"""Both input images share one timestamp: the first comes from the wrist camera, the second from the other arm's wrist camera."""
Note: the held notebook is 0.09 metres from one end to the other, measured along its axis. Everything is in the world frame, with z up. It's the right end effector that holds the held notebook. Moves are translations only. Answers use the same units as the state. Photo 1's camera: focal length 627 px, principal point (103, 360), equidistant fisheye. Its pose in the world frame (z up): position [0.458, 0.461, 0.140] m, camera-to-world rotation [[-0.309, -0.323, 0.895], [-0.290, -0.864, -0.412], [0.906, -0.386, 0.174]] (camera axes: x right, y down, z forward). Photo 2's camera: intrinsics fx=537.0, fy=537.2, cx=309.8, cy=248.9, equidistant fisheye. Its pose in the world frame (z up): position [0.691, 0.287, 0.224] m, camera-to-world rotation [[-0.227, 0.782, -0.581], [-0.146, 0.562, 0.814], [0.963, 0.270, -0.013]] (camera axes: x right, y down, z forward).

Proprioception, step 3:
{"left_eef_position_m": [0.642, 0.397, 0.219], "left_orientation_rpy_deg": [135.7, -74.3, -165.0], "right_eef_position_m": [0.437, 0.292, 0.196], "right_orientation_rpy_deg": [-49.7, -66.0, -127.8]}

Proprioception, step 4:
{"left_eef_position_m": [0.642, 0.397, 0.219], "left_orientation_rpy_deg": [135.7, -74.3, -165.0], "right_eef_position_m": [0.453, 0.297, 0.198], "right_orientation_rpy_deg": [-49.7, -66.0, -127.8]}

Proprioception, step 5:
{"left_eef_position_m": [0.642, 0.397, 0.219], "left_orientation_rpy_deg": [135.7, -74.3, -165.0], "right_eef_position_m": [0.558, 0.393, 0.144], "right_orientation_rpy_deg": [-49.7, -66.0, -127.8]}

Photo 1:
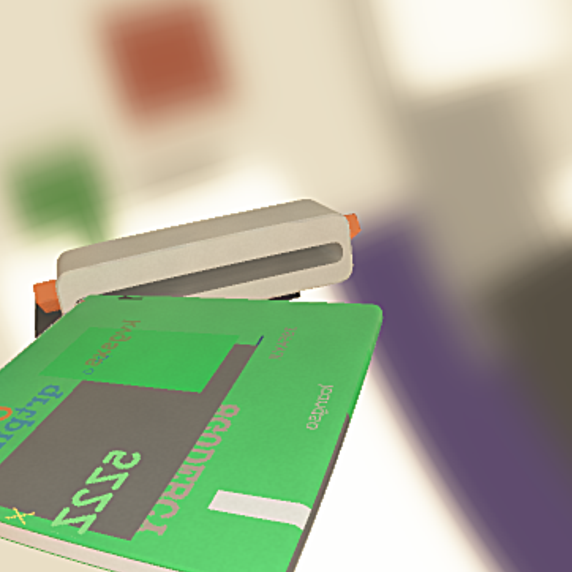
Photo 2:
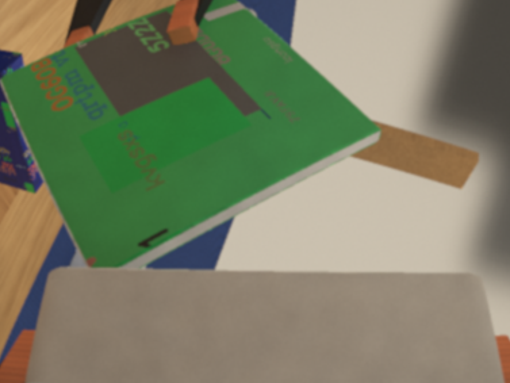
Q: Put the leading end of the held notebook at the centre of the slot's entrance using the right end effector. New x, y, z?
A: [0.584, 0.391, 0.155]
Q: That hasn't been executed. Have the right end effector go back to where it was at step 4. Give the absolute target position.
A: [0.453, 0.297, 0.198]
